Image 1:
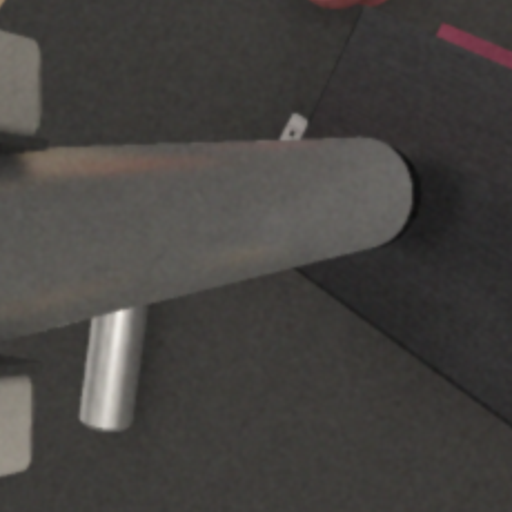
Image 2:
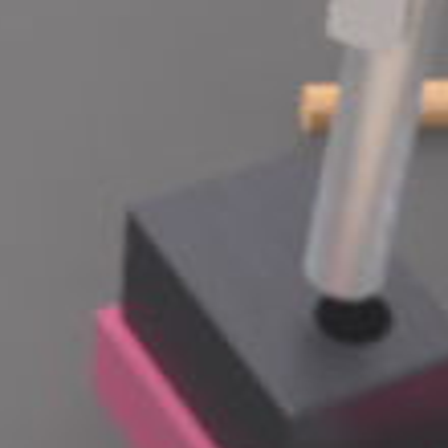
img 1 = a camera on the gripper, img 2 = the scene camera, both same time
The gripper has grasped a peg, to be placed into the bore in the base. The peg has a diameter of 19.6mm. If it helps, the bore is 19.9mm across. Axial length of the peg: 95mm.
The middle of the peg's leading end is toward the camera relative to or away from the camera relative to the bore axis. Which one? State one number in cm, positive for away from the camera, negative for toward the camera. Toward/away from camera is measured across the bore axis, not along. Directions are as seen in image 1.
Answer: -0.4
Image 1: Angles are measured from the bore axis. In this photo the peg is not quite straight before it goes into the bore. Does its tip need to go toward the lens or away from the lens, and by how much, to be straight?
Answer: Toward the lens, 2°
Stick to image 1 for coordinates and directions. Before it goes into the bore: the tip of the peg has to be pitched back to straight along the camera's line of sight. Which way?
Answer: Toward the lens
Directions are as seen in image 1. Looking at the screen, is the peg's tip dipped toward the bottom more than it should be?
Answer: No
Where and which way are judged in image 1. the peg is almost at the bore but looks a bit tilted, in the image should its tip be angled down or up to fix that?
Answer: its tip should be angled down.
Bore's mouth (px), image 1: [373, 196]
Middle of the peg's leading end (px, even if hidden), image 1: [366, 192]
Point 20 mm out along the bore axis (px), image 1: [316, 187]
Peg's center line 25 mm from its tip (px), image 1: [287, 203]
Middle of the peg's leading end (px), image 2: [343, 280]
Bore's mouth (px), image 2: [353, 316]
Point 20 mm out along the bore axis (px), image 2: [361, 256]
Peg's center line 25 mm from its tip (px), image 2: [359, 195]
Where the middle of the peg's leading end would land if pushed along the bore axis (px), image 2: [339, 309]
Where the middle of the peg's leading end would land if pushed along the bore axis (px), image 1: [392, 196]
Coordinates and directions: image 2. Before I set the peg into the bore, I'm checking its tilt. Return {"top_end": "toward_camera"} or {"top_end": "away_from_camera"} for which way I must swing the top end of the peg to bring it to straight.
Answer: {"top_end": "toward_camera"}
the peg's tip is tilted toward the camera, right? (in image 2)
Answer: yes
